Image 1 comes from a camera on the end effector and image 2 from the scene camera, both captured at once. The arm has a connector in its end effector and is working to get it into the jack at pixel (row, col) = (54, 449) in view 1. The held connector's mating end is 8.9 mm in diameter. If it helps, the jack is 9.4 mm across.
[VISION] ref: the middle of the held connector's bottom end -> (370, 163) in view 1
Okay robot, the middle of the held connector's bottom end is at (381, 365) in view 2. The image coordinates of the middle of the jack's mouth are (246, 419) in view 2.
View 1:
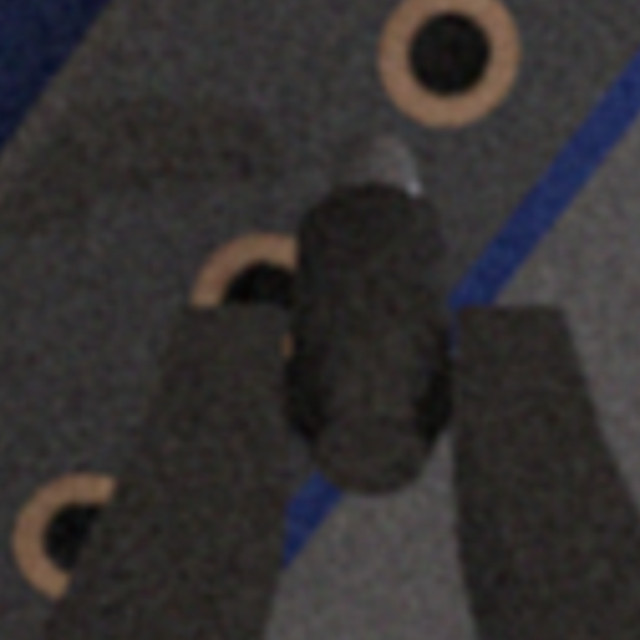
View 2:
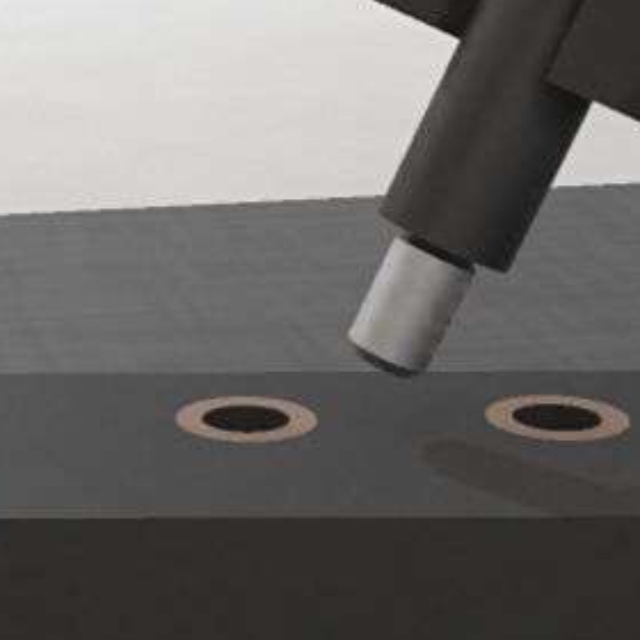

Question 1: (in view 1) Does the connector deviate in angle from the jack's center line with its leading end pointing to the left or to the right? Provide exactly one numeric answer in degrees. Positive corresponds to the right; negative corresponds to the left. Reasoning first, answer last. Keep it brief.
Leading end at (370, 163)
30 mm back along its center line: (370, 350)
If it were straight, that would be at (444, 234)
The difference has a component of 65.8 px to the left
At about 11.08 px/mm, that's 65.8 / 11.08 = 5.9 mm
Its tail end leans asin(5.9 / 30) = 11° that way, so its leading end points to the right
Answer: 11

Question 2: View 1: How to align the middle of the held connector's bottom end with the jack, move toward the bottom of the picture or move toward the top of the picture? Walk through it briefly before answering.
Leading end at (370, 163), jack at (449, 54)
Gap along the axis ≈ 6.4 mm
Pushed straight in, it lands at (357, 151)
Its miss has a component of 93.1 px toward the bottom of the picture
Scale that way ≈ 9.48 px/mm
Offset = 93.1 / 9.48 = 9.8 mm
Answer: up

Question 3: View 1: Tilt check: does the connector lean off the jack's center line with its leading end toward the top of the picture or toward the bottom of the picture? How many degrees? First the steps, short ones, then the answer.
Leading end at (370, 163)
30 mm back along its center line: (370, 350)
If it were straight, that would be at (444, 234)
The difference has a component of 119.7 px toward the bottom of the picture
At about 10.93 px/mm, that's 119.7 / 10.93 = 11.0 mm
Its tail end leans asin(11.0 / 30) = 22° that way, so its leading end points toward the top of the picture
Answer: up, 22 degrees

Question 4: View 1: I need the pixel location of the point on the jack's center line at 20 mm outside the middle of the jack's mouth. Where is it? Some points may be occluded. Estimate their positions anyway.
(503, 86)

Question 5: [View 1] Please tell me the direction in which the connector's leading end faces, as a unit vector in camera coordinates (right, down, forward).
[0.00, -0.64, 0.76]

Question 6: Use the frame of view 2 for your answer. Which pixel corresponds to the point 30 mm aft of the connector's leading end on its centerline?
(514, 95)

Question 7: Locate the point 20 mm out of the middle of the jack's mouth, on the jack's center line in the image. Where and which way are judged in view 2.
(250, 233)

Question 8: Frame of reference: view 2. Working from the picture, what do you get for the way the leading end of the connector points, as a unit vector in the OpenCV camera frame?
[-0.40, 0.87, 0.28]

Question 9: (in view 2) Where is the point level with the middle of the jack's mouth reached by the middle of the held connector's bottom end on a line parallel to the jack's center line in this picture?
(378, 423)

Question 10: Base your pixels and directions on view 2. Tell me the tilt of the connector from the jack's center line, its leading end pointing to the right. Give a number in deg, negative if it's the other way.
-24

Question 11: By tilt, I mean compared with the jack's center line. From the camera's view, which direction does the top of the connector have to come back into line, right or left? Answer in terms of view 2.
Left

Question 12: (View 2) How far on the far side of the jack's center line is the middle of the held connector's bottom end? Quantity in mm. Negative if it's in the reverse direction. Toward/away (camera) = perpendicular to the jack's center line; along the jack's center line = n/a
-0.3
